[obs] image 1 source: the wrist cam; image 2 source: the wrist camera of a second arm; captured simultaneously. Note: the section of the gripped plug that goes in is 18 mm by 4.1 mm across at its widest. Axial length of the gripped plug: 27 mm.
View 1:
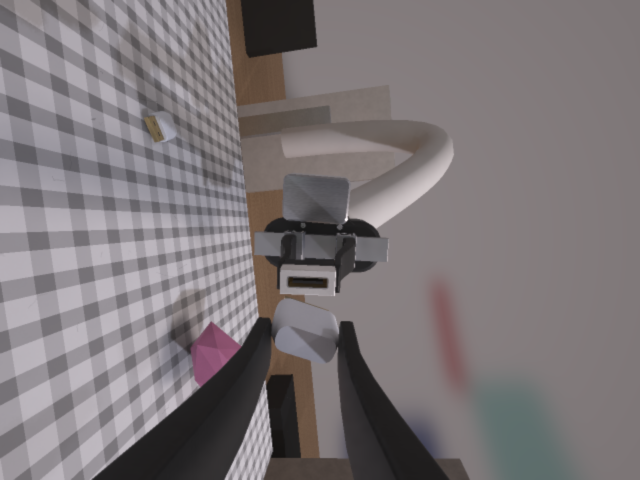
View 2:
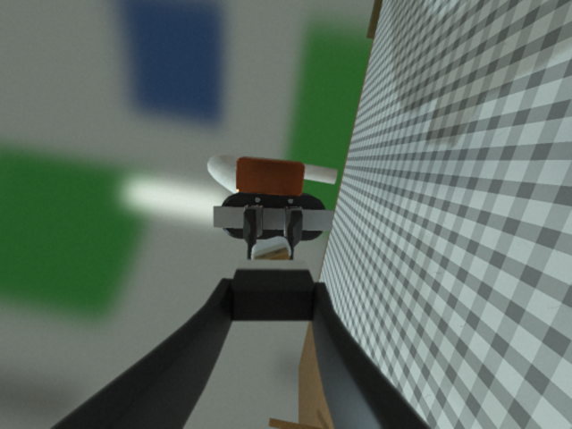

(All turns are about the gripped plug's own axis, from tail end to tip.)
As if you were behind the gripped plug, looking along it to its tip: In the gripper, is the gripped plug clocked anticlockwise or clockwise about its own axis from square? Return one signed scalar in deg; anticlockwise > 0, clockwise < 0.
-18

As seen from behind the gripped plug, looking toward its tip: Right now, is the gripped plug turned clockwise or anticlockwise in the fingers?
Clockwise

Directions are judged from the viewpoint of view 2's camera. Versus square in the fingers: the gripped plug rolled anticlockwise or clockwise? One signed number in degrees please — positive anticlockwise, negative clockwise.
18
